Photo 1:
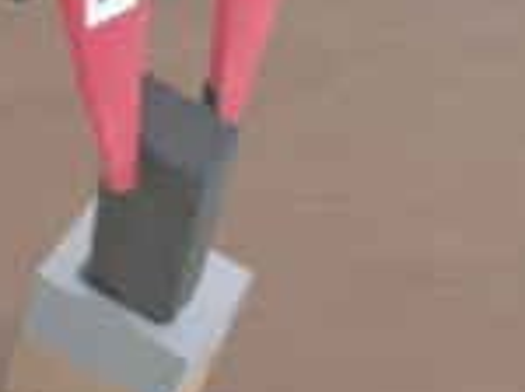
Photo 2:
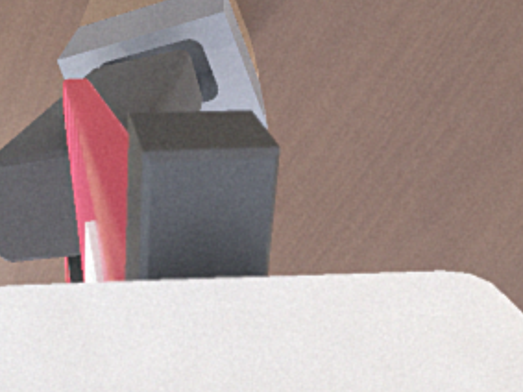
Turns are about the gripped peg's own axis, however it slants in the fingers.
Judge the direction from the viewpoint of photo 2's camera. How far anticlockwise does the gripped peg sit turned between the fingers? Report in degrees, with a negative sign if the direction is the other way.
20
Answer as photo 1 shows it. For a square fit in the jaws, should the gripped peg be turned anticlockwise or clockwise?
clockwise
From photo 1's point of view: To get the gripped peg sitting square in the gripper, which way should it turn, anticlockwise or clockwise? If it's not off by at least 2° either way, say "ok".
clockwise
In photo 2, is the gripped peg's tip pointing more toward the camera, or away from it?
away
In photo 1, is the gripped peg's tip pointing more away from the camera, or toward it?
away
